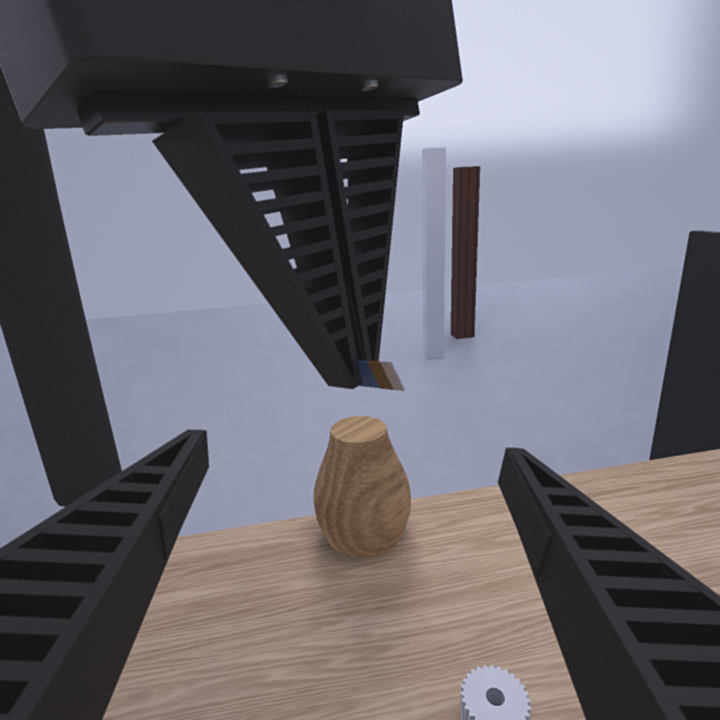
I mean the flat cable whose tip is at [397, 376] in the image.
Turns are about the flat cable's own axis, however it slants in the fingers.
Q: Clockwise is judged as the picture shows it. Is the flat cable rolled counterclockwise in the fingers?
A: Yes
